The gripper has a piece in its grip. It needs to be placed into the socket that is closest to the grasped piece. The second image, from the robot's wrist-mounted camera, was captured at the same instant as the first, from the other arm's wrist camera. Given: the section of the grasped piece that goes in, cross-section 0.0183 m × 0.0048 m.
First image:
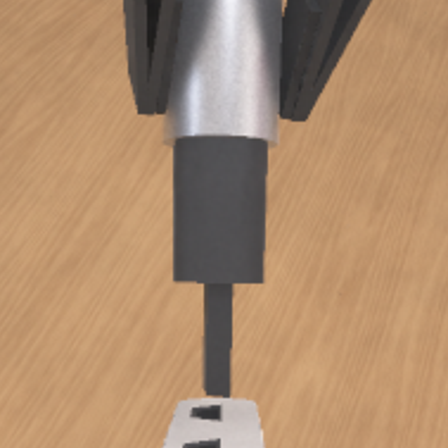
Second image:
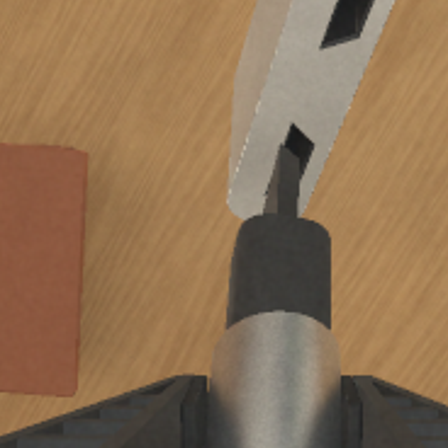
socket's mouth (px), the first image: [206, 412]
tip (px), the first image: [215, 391]
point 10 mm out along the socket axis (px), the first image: [205, 364]
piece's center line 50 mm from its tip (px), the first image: [220, 133]
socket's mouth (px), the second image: [292, 163]
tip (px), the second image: [282, 176]
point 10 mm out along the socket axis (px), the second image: [292, 196]
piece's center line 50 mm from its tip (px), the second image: [275, 370]
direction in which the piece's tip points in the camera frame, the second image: [0.02, -0.79, 0.61]
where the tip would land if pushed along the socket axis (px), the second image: [282, 162]
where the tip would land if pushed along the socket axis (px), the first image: [215, 412]
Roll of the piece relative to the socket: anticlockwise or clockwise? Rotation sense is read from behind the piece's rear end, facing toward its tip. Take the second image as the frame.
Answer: anticlockwise
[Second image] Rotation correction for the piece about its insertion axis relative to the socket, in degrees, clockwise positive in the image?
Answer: +5
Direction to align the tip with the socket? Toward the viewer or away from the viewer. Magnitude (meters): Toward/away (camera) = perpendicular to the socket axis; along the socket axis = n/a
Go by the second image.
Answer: away, 0.0002 m
